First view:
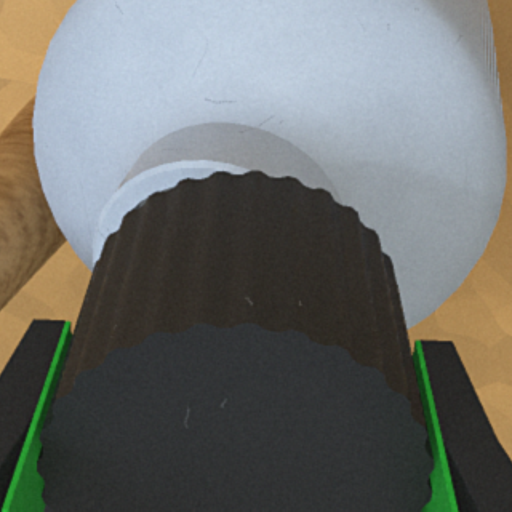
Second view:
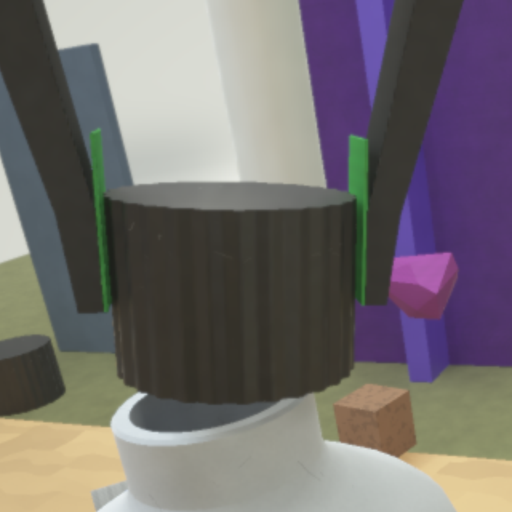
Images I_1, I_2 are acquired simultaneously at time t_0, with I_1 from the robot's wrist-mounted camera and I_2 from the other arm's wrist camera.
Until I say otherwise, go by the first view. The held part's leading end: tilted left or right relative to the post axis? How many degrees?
Left, 10°
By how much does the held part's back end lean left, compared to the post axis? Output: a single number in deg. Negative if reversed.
-10
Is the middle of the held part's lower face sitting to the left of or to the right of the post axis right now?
Right
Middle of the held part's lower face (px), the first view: (244, 304)
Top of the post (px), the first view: (211, 276)
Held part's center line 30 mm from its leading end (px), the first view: (234, 481)
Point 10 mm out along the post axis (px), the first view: (193, 319)
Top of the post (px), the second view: (212, 396)
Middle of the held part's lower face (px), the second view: (238, 364)
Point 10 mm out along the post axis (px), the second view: (199, 344)
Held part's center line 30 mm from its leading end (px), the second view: (233, 194)
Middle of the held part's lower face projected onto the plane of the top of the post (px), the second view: (244, 390)
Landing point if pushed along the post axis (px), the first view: (251, 283)
